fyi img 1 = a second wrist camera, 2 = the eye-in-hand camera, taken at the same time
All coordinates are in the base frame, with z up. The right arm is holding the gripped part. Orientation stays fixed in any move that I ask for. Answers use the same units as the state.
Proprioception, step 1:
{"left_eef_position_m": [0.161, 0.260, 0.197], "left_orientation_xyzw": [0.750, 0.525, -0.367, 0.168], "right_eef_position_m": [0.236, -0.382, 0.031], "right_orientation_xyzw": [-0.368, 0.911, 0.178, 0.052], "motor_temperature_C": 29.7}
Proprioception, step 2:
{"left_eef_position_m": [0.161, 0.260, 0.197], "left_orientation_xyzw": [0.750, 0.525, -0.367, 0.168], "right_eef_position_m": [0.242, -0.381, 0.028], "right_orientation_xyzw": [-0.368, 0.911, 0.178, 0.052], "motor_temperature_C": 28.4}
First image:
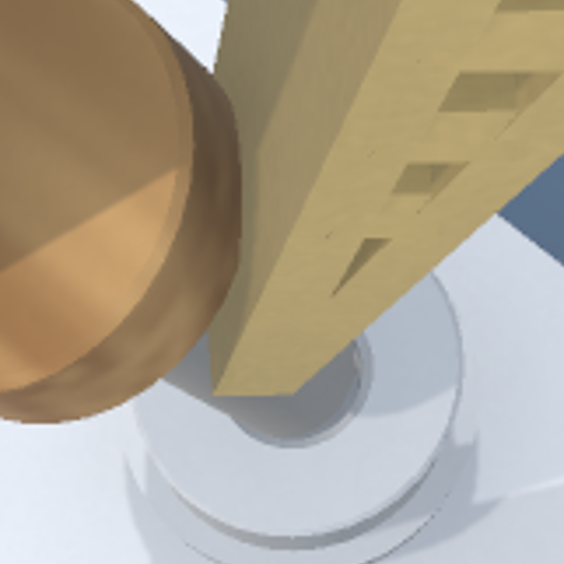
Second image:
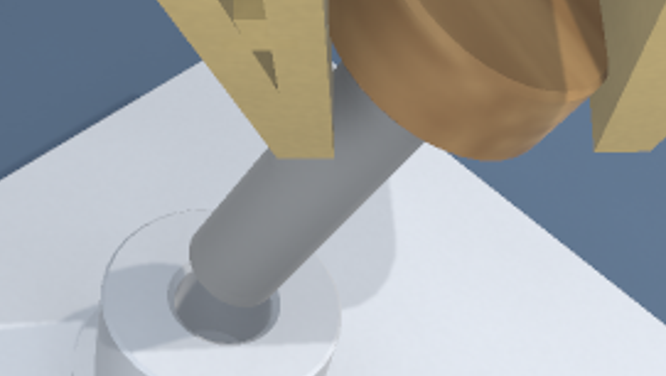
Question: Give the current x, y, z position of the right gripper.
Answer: [0.242, -0.381, 0.028]

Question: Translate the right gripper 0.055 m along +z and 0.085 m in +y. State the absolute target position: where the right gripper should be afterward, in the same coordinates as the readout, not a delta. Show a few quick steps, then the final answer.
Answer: Now at [0.242, -0.381, 0.028]
Move by [0.000, 0.085, 0.055]
x: 0.242 + 0.000 = 0.242
y: -0.381 + 0.085 = -0.296
z: 0.028 + 0.055 = 0.083
Answer: [0.242, -0.296, 0.083]

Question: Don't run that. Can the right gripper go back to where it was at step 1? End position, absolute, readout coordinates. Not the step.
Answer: [0.236, -0.382, 0.031]
